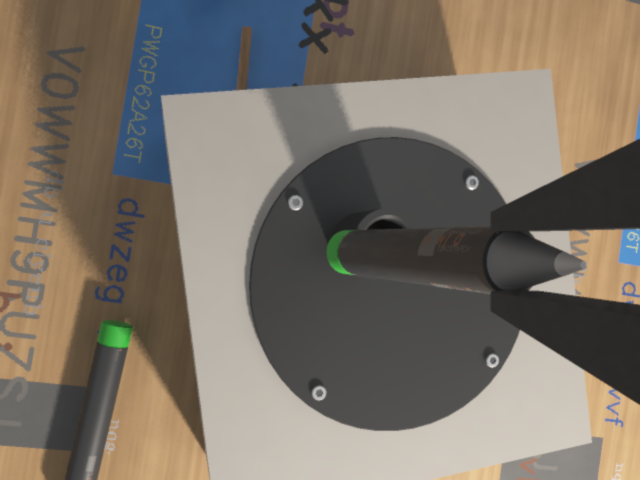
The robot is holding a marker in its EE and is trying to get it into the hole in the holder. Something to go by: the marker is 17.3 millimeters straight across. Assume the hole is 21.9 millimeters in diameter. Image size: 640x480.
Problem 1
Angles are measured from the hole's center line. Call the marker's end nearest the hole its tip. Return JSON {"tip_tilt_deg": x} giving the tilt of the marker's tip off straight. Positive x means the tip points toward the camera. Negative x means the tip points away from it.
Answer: {"tip_tilt_deg": 7.1}
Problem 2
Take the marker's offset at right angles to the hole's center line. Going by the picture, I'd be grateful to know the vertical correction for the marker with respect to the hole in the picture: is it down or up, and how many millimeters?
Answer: Up, 3.6 mm
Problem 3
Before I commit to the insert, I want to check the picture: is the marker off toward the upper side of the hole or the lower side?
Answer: It's off toward the lower side in the picture.
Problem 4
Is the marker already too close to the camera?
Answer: Yes
